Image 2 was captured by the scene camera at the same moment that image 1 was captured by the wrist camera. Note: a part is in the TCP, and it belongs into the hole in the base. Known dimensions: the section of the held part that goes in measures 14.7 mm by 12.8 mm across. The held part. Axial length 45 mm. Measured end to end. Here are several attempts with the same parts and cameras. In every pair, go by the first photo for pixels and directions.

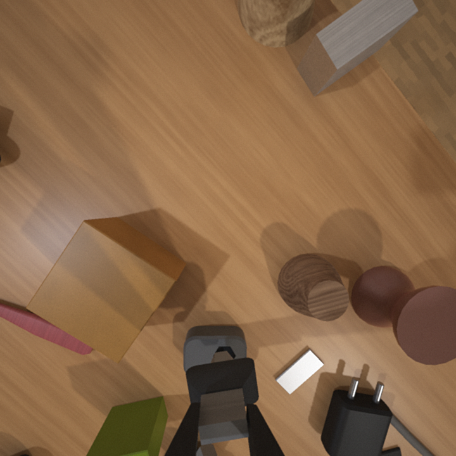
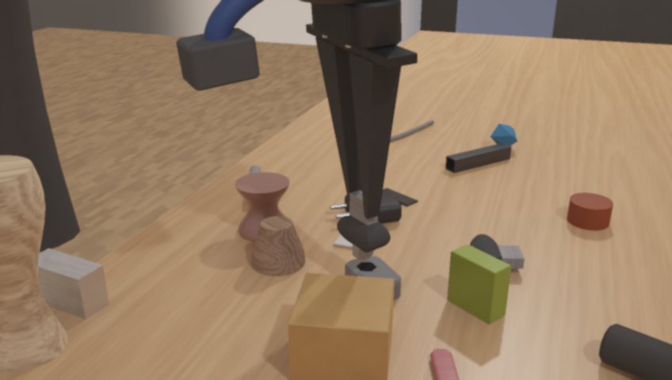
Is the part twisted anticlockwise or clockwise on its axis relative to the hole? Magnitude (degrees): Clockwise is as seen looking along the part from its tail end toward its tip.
anticlockwise, 9°

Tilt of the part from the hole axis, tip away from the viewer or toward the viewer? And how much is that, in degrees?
0°

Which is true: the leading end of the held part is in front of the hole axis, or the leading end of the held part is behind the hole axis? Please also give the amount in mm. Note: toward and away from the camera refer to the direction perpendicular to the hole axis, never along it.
in front, 4.2 mm

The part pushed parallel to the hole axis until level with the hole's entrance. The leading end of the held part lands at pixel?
[222, 350]

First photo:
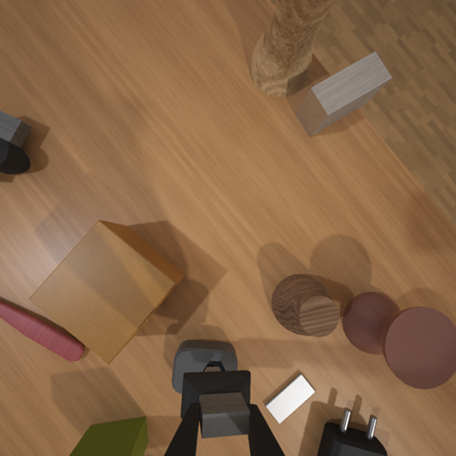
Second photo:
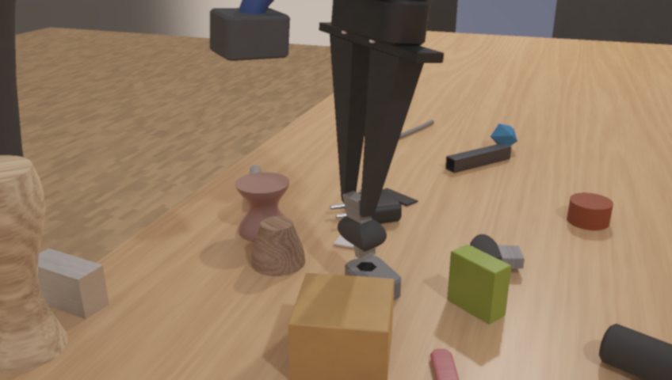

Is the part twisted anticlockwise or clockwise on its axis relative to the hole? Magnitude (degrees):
anticlockwise, 2°

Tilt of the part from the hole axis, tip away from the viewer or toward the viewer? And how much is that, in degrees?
away, 7°

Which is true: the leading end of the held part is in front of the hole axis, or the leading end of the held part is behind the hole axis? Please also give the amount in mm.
in front, 1.8 mm

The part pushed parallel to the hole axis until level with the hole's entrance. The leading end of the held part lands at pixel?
[212, 368]

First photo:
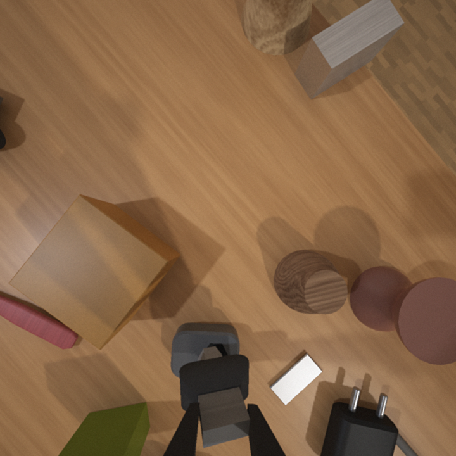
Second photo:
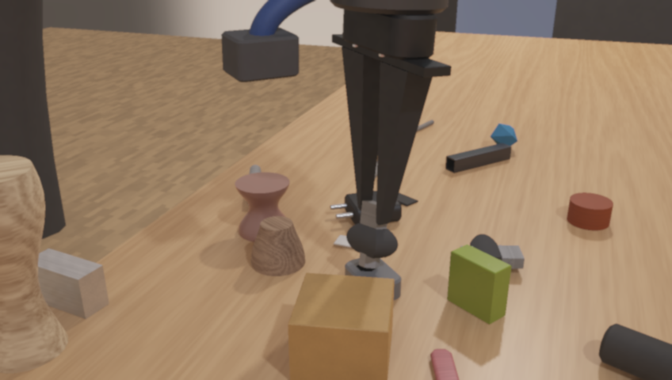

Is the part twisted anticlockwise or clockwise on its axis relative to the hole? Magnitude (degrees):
anticlockwise, 5°

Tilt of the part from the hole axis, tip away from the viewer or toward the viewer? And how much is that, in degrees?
toward, 13°

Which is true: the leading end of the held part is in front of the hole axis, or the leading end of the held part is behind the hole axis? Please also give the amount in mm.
in front, 0.1 mm

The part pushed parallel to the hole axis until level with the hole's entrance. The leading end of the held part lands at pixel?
[209, 354]

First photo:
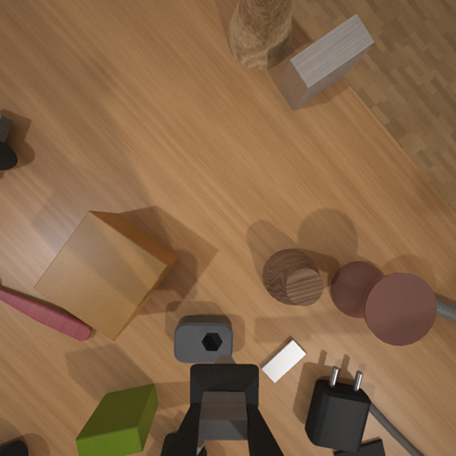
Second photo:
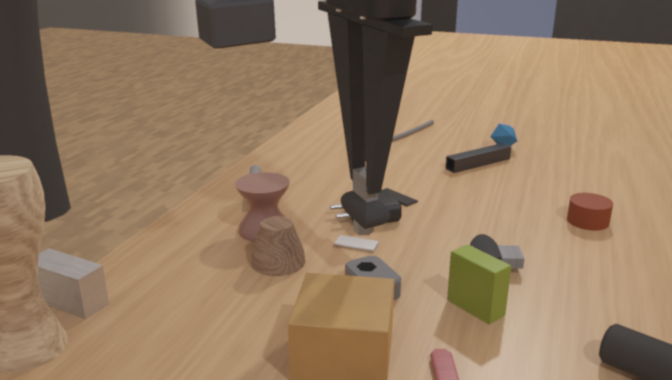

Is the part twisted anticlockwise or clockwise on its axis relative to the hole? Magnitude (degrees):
anticlockwise, 1°

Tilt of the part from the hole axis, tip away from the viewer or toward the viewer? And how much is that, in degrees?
0°

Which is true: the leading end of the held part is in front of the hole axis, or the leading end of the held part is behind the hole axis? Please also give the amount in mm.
behind, 2.1 mm

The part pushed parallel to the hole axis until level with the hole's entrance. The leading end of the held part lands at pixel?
[224, 344]
